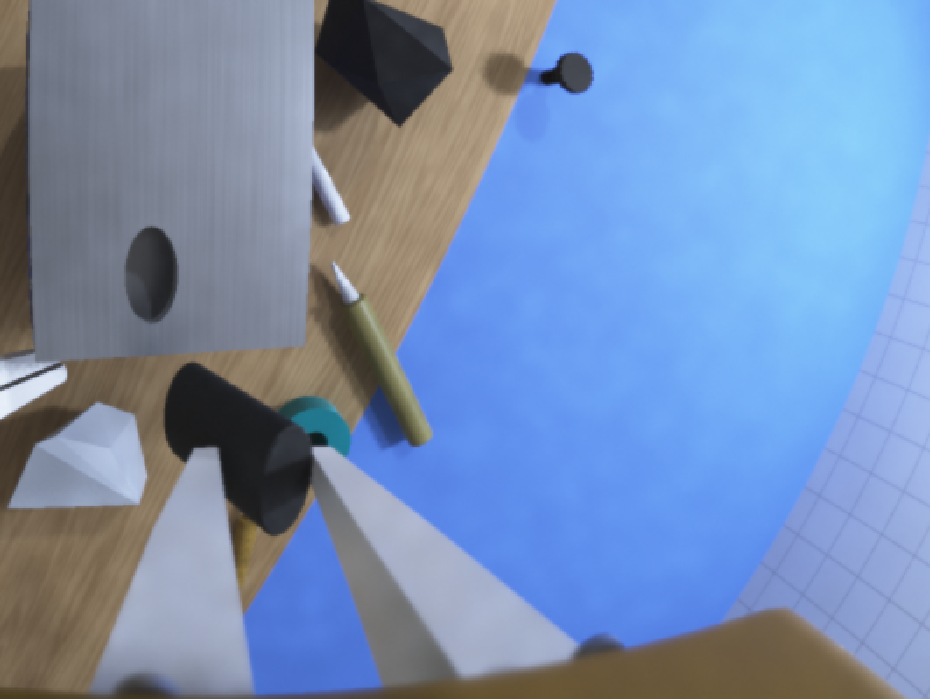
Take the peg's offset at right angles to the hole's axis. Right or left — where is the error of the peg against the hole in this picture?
Right
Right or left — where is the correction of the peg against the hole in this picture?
Left
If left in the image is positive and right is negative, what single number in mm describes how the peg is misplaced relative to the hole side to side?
-3.5 mm
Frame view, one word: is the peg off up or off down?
down
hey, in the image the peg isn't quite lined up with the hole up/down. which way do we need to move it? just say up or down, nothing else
up
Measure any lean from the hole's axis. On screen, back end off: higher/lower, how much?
Lower, 5°
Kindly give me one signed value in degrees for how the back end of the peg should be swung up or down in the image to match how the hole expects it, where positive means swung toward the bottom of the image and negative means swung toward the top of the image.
-5°
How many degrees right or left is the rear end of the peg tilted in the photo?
16° right.
